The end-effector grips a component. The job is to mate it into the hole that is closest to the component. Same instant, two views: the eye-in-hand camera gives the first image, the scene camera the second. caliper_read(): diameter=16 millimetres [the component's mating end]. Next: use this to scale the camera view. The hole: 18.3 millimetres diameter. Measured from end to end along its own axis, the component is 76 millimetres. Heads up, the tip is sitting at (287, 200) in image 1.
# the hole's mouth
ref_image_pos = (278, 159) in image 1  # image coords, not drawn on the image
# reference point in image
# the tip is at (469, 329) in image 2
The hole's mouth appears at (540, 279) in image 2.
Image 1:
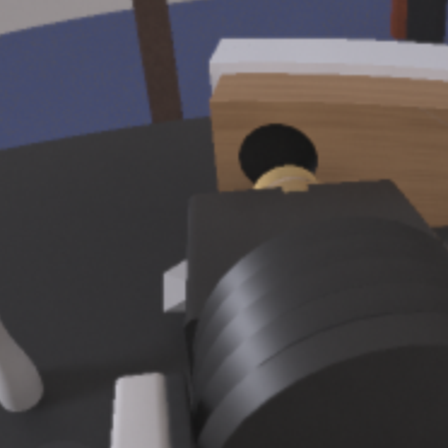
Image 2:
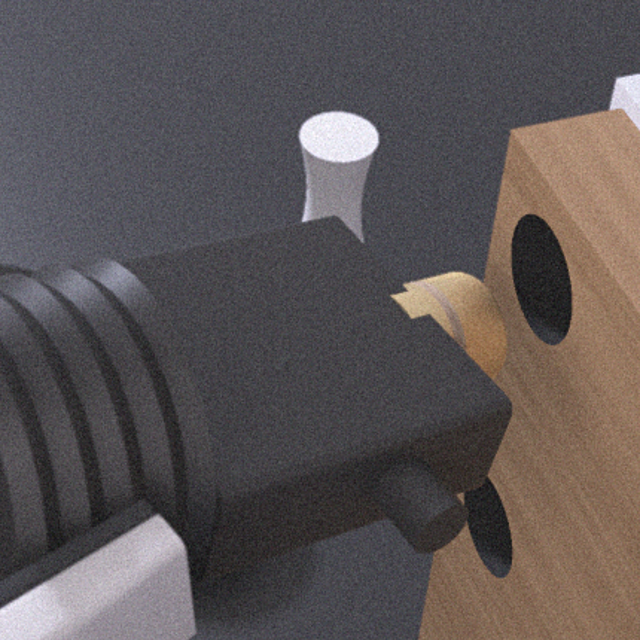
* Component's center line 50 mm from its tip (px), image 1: (335, 338)
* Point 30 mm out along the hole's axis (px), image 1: (264, 239)
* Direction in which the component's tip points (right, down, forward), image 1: [0.00, -0.53, 0.85]
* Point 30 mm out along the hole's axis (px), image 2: (335, 325)
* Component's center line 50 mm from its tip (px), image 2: (148, 417)
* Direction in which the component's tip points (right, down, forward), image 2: [0.82, -0.25, 0.52]
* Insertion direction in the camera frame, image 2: [0.94, -0.23, 0.26]
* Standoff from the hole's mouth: 11.5 mm
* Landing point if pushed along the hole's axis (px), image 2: (545, 311)
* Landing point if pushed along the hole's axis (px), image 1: (290, 172)
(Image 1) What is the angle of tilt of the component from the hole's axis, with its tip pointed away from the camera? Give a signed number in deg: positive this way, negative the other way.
13
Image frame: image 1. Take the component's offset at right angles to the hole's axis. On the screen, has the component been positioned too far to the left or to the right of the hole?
It has been positioned too far to the right.
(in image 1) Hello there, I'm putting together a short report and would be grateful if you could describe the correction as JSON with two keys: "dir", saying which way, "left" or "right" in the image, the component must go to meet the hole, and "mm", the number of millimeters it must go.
{"dir": "left", "mm": 3.3}
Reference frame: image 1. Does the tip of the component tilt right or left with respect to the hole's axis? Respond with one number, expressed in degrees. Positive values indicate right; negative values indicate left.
-11
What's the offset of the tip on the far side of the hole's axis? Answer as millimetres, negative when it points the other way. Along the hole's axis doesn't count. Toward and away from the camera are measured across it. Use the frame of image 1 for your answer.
3.0
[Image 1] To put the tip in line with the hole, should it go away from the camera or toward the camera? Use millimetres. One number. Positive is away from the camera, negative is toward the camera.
-3.0
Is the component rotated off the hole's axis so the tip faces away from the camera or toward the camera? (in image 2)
Away
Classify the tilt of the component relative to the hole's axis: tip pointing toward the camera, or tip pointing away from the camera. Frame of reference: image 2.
Away
